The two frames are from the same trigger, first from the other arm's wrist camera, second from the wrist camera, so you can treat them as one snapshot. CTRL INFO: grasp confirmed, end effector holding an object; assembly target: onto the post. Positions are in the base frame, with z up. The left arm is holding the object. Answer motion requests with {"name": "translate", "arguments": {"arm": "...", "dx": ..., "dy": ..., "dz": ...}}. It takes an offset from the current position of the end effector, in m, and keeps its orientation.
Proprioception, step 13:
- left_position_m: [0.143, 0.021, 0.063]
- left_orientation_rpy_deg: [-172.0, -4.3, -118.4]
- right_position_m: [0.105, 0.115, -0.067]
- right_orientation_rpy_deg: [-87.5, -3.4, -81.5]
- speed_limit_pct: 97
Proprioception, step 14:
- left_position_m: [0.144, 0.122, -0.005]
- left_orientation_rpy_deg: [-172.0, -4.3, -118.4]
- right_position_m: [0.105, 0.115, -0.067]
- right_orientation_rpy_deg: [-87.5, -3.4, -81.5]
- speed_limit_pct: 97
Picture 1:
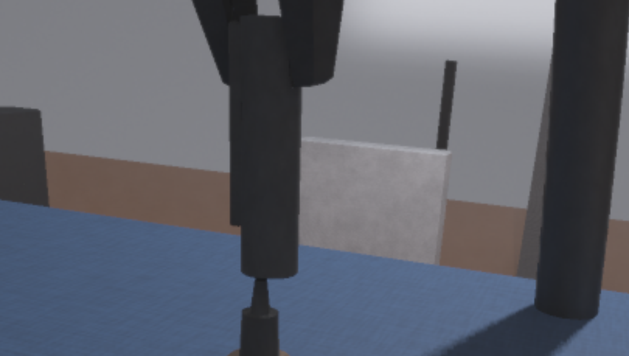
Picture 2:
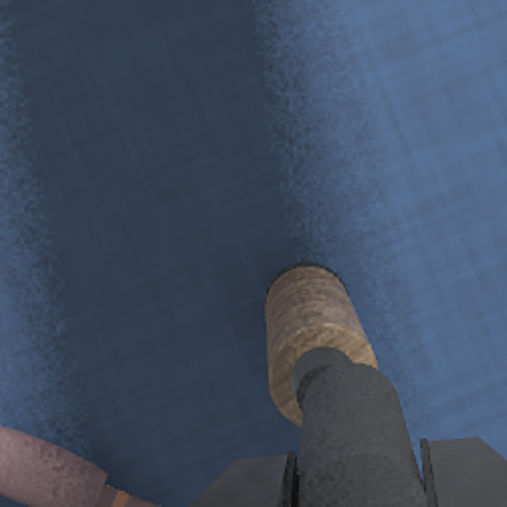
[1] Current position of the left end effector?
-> [0.144, 0.122, -0.005]
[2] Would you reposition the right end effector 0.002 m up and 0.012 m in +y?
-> {"name": "translate", "arguments": {"arm": "right", "dx": 0.000, "dy": 0.012, "dz": 0.002}}
